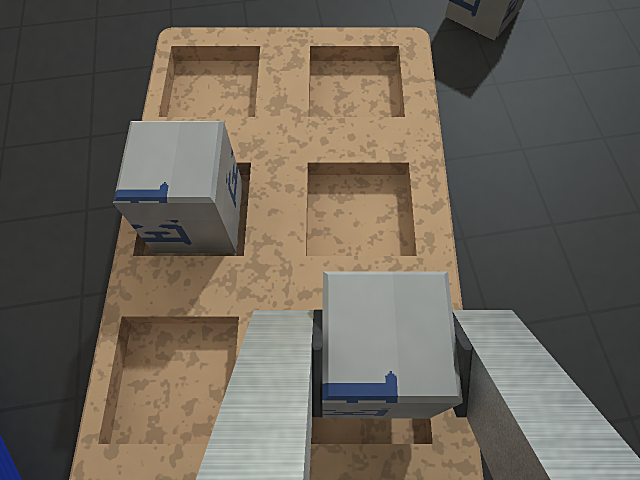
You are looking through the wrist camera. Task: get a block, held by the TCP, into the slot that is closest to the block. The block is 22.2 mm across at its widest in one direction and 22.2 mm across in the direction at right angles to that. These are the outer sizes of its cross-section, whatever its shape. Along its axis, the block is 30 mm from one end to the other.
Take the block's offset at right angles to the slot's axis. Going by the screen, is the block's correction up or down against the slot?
The correction is down on the screen.
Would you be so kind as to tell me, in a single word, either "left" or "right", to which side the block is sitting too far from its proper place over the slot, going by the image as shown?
right
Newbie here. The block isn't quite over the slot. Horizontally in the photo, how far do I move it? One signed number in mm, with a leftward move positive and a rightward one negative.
+1.6 mm
